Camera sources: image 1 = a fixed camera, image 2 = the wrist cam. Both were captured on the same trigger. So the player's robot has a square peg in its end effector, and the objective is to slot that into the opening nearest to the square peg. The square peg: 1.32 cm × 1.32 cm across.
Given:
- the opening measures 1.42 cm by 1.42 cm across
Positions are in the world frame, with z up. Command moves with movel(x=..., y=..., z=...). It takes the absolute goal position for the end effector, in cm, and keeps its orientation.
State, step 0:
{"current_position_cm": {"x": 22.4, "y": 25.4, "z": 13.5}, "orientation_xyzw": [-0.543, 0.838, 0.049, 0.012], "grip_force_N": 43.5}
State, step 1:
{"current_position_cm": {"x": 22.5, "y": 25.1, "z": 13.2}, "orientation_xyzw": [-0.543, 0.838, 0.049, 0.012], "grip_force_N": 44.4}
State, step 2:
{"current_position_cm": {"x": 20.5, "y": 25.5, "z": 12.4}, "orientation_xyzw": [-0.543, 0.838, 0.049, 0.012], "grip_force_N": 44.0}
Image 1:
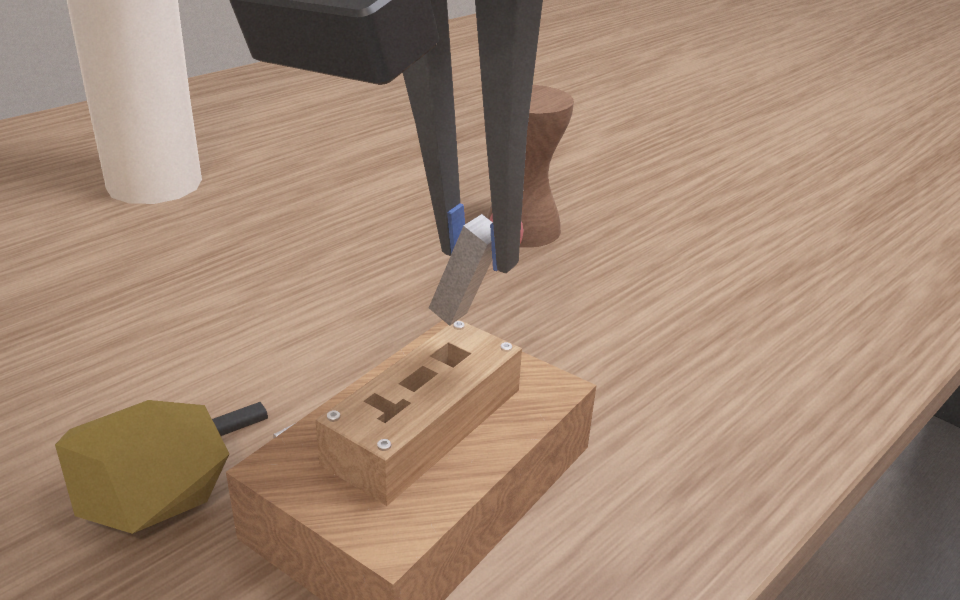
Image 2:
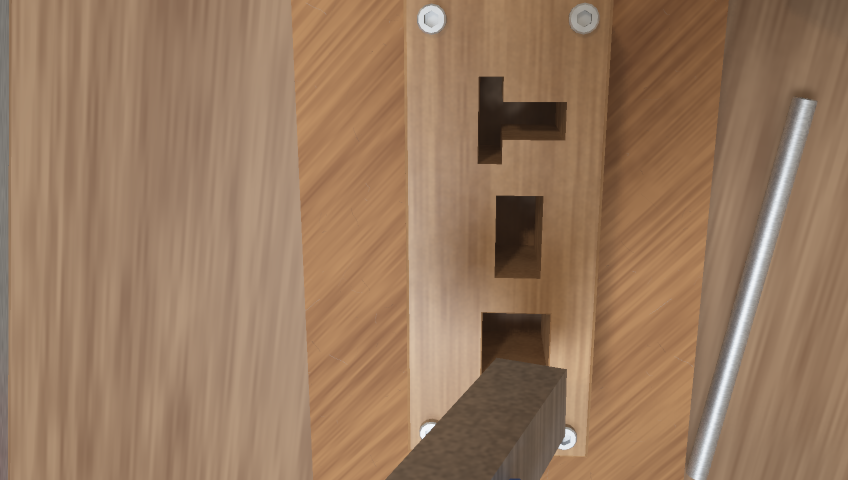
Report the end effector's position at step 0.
{"x": 22.4, "y": 25.4, "z": 13.5}
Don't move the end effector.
movel(x=20.5, y=25.5, z=12.4)
